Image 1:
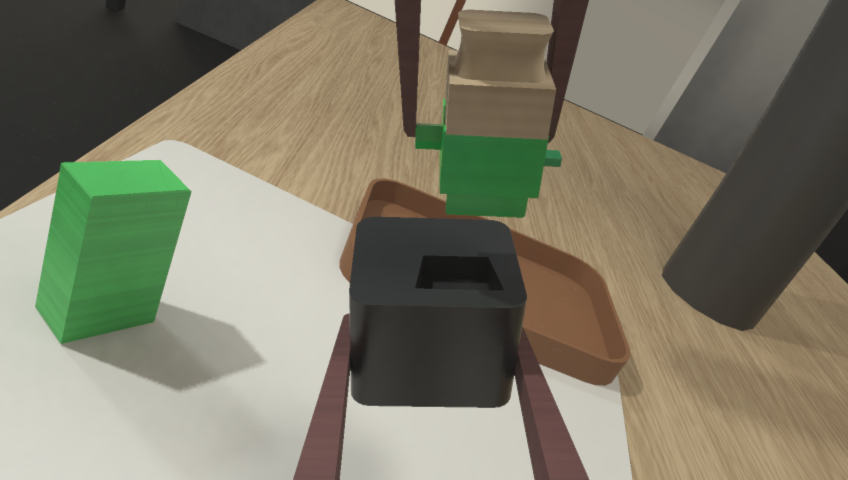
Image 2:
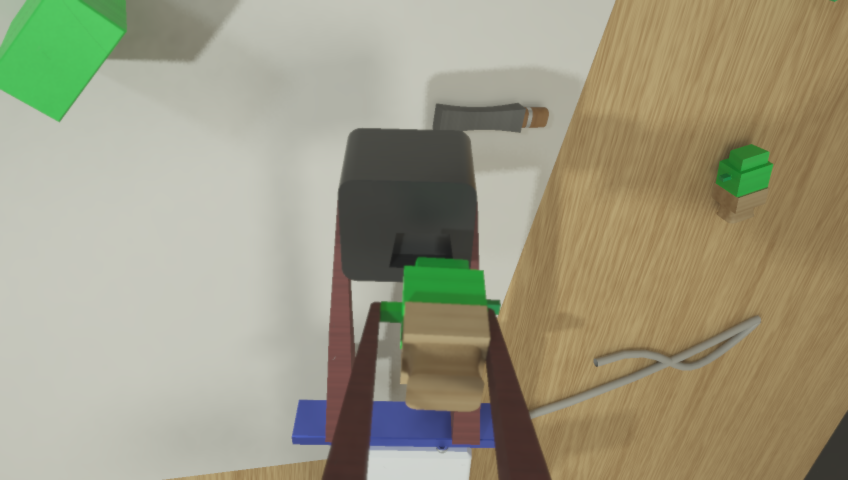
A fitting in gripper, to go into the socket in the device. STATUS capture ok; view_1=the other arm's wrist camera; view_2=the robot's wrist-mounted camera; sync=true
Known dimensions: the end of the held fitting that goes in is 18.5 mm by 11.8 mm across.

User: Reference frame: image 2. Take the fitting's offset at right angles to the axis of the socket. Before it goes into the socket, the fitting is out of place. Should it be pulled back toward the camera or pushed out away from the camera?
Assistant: Pushed out
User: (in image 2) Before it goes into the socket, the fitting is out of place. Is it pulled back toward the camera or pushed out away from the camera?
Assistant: Pulled back
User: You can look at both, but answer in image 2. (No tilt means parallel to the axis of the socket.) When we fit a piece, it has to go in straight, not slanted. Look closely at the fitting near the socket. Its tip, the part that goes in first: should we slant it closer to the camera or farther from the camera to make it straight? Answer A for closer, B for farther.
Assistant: B
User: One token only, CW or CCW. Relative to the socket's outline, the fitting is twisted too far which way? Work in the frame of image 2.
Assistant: CW
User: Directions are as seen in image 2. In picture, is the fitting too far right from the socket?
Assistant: Yes
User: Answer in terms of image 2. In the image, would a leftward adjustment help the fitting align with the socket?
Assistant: Yes
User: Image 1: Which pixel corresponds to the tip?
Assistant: (483, 203)
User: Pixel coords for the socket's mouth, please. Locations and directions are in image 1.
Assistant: (457, 272)
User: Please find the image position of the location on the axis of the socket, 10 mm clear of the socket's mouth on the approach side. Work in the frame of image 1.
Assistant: (460, 237)
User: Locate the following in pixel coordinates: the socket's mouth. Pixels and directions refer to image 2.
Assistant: (422, 251)
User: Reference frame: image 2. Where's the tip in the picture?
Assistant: (441, 272)
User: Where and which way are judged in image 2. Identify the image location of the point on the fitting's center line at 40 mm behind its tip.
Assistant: (444, 383)
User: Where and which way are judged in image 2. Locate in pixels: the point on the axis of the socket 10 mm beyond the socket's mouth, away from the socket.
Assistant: (422, 271)
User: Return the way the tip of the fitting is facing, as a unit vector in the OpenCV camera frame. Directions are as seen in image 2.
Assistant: [0.00, -0.65, 0.76]
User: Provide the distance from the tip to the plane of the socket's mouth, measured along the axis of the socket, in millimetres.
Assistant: 17 mm
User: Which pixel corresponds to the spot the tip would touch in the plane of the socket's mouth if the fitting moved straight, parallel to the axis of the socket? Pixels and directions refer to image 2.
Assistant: (439, 238)
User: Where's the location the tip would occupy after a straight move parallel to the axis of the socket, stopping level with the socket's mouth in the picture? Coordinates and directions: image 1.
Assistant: (477, 260)
